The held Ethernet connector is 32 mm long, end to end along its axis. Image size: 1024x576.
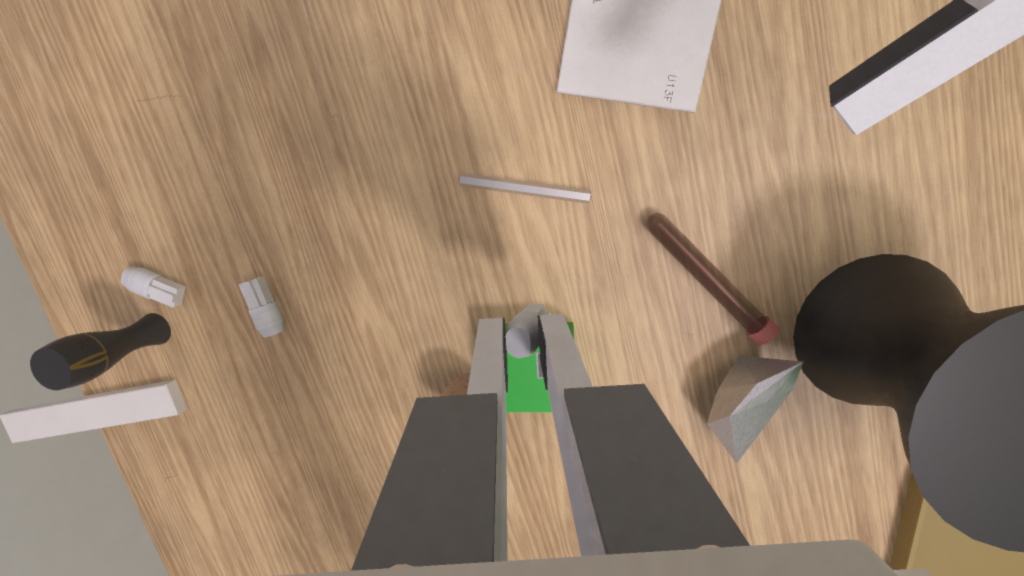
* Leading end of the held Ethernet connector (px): (537, 317)
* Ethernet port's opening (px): (545, 365)
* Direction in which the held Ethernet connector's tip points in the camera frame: [0.26, -0.23, 0.94]
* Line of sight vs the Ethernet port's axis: 22.3°
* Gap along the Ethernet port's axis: 25.7 mm
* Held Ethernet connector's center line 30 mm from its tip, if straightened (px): (531, 341)
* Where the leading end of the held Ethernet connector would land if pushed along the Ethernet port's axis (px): (541, 301)
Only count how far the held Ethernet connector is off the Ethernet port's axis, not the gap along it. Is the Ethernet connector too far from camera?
No
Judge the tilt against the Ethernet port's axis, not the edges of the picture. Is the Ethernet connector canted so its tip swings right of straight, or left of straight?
Right
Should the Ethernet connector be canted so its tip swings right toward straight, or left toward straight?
Left
